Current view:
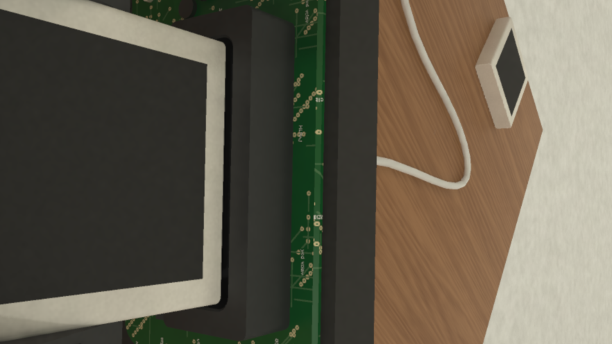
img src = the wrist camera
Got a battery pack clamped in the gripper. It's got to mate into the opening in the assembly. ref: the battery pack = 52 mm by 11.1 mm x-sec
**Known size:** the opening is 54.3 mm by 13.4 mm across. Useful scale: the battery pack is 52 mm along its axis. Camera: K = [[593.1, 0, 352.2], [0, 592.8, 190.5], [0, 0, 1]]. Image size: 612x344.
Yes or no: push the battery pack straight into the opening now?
Yes. It's lined up and straight, so slide it straight in.
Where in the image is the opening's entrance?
(205, 172)
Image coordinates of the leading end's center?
(204, 172)
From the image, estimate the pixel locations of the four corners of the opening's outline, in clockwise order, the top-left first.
(186, 44), (231, 34), (226, 311), (180, 303)
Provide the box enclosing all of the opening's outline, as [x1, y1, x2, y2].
[180, 34, 231, 311]
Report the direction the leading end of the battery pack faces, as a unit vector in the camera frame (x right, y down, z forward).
[0.56, 0.03, 0.83]
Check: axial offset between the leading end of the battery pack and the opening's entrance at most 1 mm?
yes
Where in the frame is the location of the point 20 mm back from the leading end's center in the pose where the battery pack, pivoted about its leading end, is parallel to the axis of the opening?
(117, 167)
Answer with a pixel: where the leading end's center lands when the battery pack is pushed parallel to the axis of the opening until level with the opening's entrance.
(205, 172)
